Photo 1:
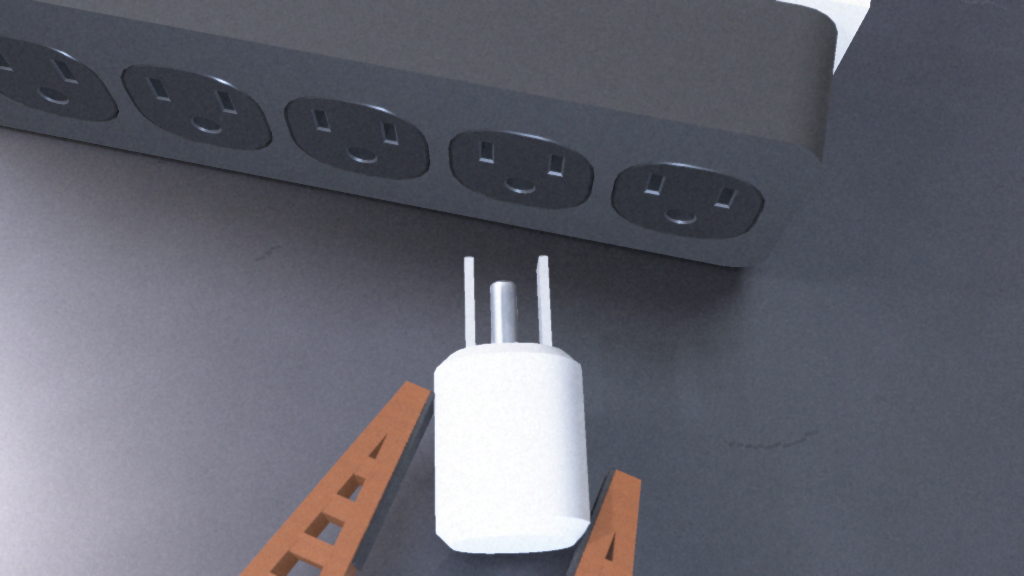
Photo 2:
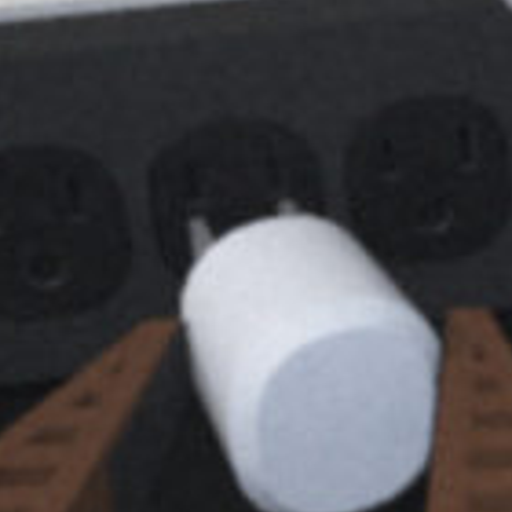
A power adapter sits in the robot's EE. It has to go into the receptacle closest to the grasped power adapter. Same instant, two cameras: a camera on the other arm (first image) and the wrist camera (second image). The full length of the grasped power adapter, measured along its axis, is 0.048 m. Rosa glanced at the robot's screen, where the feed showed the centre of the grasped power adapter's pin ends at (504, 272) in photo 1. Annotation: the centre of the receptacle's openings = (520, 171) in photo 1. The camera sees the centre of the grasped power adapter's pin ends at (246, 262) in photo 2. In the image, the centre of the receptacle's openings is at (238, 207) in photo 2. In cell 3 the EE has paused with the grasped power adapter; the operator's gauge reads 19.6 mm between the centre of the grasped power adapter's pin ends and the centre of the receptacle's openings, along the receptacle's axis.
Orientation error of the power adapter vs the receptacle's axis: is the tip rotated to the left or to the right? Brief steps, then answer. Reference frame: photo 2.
Tip at (246, 262)
30 mm back along its center line: (304, 353)
If it were straight, that would be at (246, 365)
The difference has a component of 57.8 px to the right
At about 8.34 px/mm, that's 57.8 / 8.34 = 6.9 mm
Its rear end leans asin(6.9 / 30) = 13° that way, so its tip points to the left
=> left

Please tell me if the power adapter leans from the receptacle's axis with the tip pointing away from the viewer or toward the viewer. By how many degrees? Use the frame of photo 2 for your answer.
2° away
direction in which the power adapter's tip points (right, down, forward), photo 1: [-0.03, -0.94, 0.34]
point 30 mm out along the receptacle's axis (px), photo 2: (237, 290)
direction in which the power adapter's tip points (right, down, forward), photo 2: [-0.42, -0.27, 0.87]
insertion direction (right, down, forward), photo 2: [-0.20, -0.30, 0.93]
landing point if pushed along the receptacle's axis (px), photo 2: (245, 210)
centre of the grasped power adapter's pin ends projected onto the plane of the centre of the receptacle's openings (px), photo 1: (525, 174)
